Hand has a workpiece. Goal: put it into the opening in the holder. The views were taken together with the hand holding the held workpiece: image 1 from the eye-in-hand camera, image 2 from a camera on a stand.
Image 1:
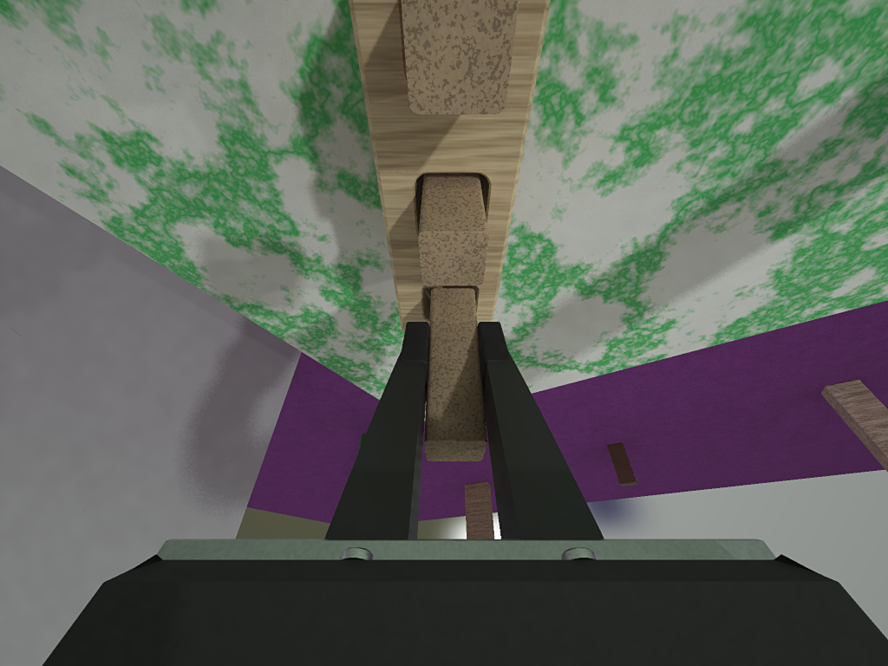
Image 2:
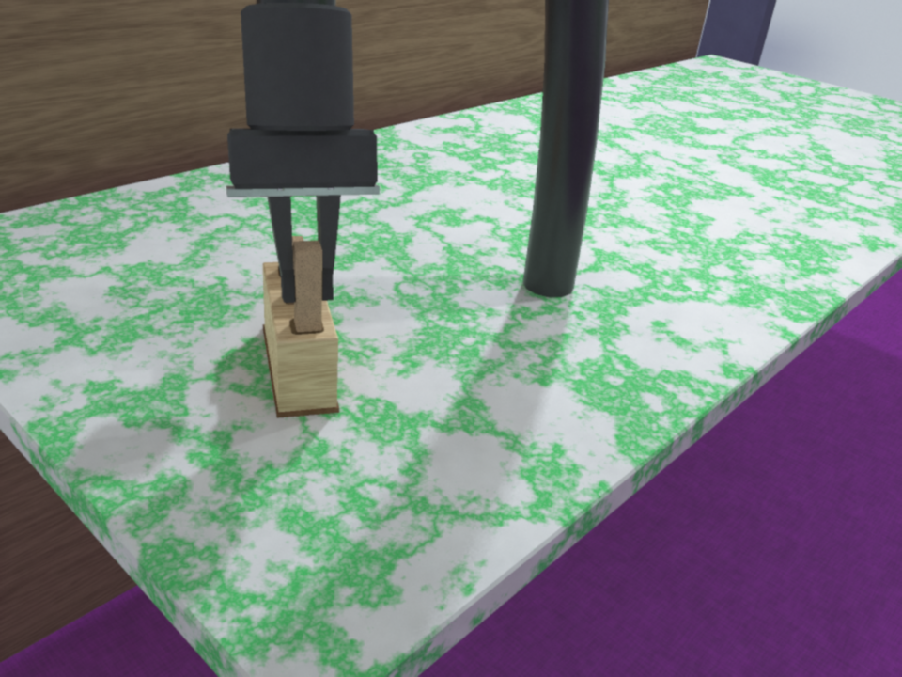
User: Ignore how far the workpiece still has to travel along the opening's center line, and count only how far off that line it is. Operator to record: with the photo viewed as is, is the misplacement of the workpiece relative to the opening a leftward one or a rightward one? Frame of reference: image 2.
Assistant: Rightward

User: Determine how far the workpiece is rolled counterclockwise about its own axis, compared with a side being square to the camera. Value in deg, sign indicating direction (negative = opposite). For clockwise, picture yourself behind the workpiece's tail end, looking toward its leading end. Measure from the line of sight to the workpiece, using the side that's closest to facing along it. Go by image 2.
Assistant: 7
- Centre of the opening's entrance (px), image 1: (449, 303)
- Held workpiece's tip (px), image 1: (452, 303)
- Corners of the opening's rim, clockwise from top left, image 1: (421, 283), (478, 283), (474, 321), (424, 321)
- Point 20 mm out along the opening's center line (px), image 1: (450, 339)
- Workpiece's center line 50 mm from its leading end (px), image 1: (454, 408)
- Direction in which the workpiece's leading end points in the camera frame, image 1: [0.00, -0.77, 0.64]
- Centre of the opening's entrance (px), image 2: (306, 325)
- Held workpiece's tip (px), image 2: (307, 324)
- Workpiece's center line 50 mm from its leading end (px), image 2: (307, 264)
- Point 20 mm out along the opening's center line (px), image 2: (306, 301)
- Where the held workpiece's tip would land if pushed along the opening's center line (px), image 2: (307, 325)
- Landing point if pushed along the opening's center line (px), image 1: (452, 303)
